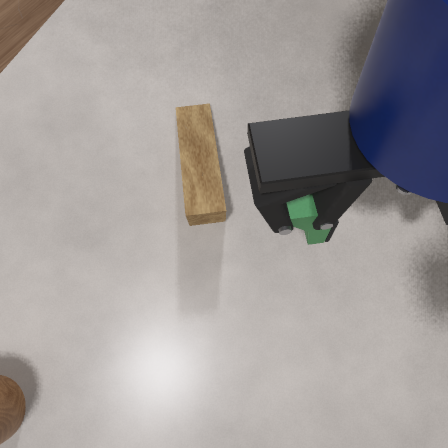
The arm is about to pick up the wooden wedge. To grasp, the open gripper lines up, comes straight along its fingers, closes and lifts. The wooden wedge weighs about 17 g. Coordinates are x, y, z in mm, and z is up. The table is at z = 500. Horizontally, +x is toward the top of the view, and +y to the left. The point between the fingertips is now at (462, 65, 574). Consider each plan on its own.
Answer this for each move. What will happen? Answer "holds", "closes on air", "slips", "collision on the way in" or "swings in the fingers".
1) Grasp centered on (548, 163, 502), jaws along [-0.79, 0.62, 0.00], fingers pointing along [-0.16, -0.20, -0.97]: collision on the way in
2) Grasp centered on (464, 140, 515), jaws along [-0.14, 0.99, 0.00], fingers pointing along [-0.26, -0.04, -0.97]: holds
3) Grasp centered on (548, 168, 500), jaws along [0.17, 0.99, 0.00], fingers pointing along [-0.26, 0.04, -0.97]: collision on the way in
